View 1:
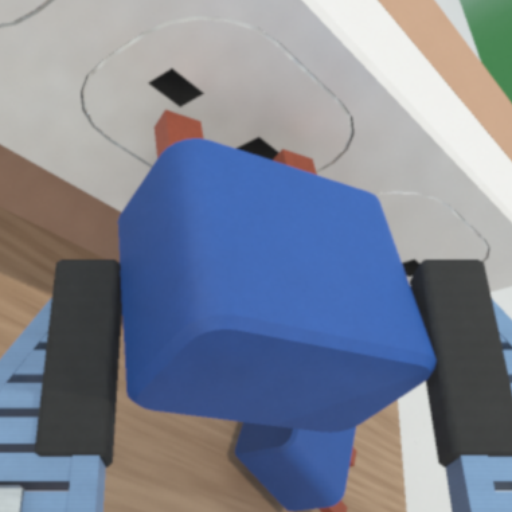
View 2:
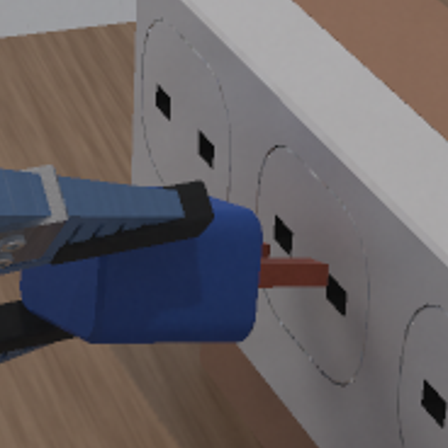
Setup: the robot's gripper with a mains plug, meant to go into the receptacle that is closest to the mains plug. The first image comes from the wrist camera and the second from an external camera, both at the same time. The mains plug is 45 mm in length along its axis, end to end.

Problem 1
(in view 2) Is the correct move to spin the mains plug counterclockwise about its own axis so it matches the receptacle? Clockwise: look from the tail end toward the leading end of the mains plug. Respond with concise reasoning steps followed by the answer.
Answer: Across its leading end, its midline runs from (290, 273) to (292, 251)
Matched to the receptacle, that would run from (288, 272) to (293, 252)
So it's rolled about 20° counterclockwise
So: no
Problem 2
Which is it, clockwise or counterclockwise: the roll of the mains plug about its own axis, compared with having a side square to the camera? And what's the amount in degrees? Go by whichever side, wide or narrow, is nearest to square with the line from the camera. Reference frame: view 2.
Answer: clockwise, 10 deg
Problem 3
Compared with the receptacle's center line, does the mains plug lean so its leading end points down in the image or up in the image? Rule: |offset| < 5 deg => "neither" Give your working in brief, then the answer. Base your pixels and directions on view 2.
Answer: Leading end at (291, 262)
30 mm back along its center line: (136, 262)
If it were straight, that would be at (133, 292)
The difference has a component of 28.9 px up in the image
At about 5.72 px/mm, that's 28.9 / 5.72 = 5.1 mm
Its tail end leans asin(5.1 / 30) = 10° that way, so its leading end points down in the image
So: down
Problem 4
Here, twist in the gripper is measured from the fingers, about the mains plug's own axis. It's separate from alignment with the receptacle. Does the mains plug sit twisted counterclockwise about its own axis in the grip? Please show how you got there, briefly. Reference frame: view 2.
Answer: Across its leading end, its midline runs from (290, 273) to (292, 251)
Square in the fingers, that would run from (292, 272) to (289, 251)
So it's rolled about 29° clockwise
So: no
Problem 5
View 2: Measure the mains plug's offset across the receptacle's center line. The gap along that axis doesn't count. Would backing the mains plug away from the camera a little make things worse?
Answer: No
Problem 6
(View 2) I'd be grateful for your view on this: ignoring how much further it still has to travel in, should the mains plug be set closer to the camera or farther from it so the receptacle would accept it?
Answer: farther
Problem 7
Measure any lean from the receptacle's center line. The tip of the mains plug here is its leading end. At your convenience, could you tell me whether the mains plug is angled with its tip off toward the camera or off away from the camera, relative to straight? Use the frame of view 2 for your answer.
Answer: Away
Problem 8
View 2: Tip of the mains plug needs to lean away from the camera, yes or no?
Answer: No
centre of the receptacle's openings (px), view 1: (220, 122)
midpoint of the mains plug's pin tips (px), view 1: (236, 141)
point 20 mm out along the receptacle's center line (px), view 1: (220, 224)
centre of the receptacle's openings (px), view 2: (309, 264)
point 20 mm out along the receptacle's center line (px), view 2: (205, 284)
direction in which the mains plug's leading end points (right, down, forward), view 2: [0.95, -0.03, 0.31]
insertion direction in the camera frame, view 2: [0.96, -0.20, 0.21]
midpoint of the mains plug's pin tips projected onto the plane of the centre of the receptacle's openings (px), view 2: (313, 257)
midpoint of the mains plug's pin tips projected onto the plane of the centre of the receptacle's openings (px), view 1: (236, 120)
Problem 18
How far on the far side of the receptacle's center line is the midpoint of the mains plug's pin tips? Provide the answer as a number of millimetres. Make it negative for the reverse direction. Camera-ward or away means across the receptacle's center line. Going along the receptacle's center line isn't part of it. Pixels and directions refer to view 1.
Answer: -0.3
